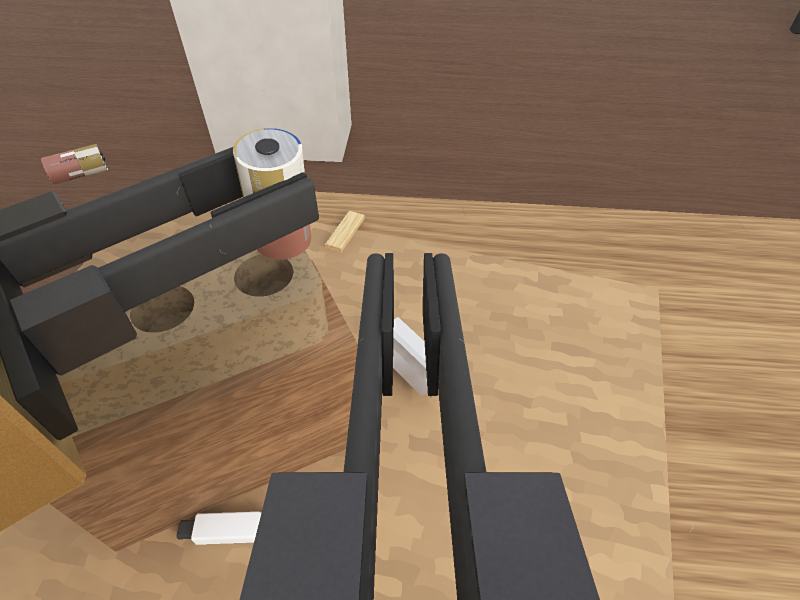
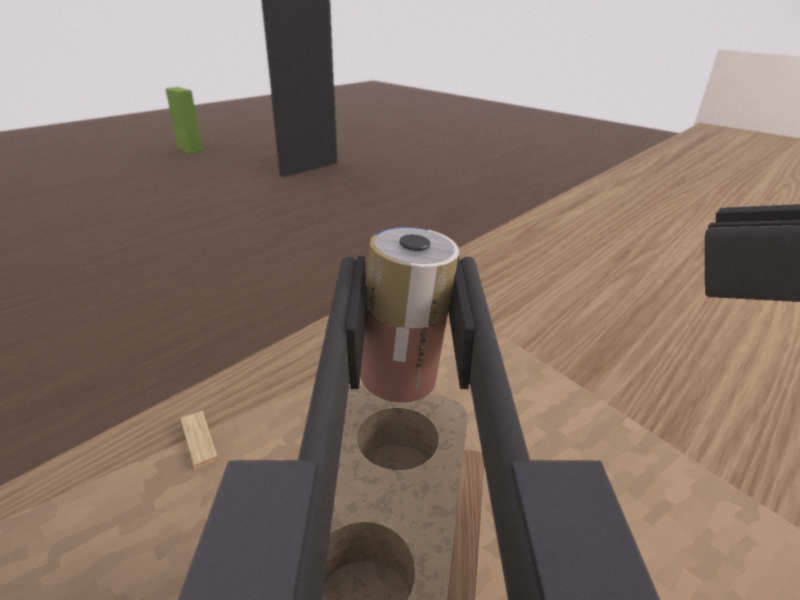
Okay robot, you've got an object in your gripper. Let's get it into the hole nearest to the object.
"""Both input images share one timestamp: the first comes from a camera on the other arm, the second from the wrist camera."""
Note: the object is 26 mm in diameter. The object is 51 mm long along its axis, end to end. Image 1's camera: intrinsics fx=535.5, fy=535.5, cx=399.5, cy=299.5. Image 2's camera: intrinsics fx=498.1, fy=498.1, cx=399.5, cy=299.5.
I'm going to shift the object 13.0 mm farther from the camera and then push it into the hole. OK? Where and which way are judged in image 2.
No. That move goes the wrong way. Tilt the object's rear end 4° left, pivoting on its bottom. Move the object 13.0 mm closer to the camera. Then guide it straight in.
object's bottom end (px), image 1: (282, 238)
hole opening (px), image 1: (263, 274)
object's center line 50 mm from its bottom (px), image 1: (267, 147)
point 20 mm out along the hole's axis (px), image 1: (255, 243)
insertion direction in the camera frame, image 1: [-0.01, 0.65, 0.76]
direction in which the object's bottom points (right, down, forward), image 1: [-0.06, 0.60, 0.79]
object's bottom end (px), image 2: (398, 376)
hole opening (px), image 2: (397, 436)
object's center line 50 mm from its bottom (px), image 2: (414, 244)
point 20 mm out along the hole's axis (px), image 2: (399, 392)
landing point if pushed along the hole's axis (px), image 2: (397, 409)
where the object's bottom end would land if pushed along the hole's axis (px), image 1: (287, 262)
